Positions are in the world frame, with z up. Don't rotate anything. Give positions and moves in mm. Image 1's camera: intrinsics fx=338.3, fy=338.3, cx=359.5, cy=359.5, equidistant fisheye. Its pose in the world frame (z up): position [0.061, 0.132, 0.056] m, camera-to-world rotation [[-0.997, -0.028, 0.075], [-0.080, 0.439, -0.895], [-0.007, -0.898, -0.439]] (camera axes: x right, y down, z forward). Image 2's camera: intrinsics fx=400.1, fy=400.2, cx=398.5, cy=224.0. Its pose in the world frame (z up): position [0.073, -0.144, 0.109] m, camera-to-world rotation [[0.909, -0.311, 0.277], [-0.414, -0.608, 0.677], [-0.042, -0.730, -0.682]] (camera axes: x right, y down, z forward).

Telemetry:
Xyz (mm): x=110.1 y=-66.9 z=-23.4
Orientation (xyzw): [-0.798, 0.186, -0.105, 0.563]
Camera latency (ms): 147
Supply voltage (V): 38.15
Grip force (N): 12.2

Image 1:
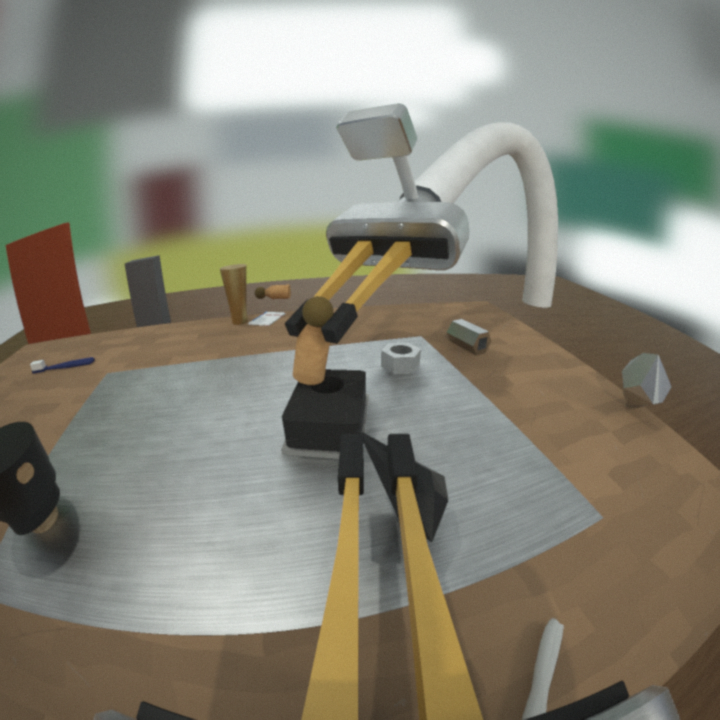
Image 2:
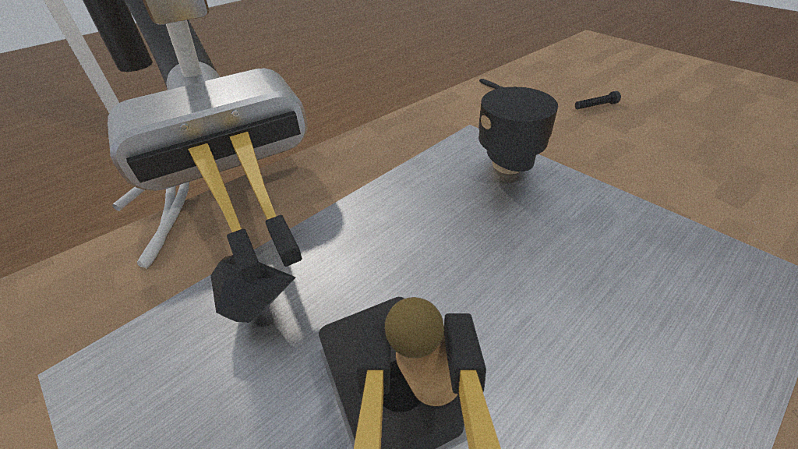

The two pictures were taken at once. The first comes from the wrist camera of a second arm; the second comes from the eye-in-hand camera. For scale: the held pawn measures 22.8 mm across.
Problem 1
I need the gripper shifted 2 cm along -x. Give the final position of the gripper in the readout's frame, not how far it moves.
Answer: x=90.1 y=-66.9 z=-23.4
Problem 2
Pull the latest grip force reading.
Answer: 12.2 N
